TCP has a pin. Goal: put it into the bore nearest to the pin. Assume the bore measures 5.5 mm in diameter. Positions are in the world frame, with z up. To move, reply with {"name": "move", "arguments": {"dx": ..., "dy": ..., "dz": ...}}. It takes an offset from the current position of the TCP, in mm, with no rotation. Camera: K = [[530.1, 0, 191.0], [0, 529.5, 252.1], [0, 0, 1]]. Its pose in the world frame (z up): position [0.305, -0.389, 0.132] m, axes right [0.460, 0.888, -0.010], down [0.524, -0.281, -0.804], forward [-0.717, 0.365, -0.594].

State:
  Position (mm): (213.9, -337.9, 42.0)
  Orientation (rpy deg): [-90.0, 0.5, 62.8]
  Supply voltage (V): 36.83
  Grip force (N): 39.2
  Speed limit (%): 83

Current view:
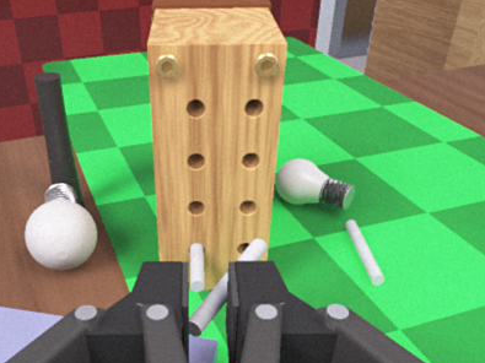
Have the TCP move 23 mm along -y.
{"name": "move", "arguments": {"dx": 0.0, "dy": -23.0, "dz": 0.0}}
